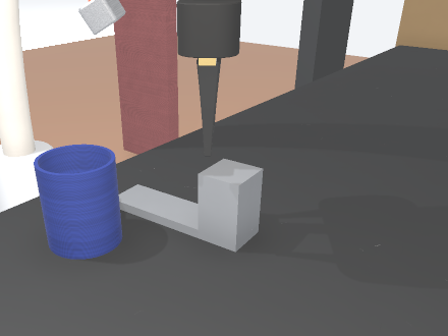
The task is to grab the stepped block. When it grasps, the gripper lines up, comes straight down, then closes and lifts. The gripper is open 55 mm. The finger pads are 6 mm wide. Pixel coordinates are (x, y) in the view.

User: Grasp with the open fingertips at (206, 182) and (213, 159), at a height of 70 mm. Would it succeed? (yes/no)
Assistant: no
